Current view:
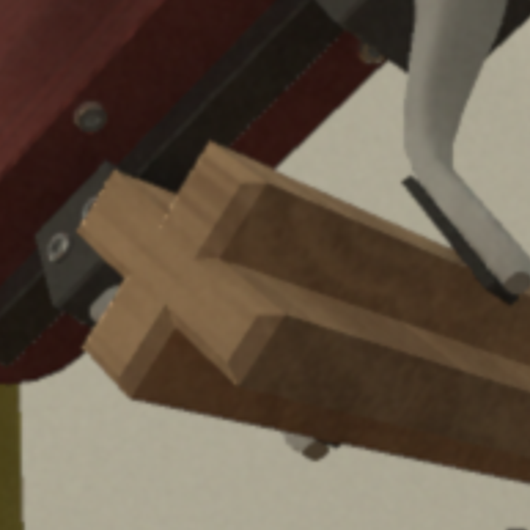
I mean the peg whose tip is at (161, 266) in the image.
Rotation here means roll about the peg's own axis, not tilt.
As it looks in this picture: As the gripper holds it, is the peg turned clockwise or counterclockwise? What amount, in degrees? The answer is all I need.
15 degrees counterclockwise
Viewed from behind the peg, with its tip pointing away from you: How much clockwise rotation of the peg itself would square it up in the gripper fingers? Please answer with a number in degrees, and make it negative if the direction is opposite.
-15
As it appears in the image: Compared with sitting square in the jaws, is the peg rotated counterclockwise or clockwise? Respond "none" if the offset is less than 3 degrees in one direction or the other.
Counterclockwise
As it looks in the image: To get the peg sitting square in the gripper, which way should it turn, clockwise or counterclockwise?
Clockwise
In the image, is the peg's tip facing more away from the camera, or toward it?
Toward
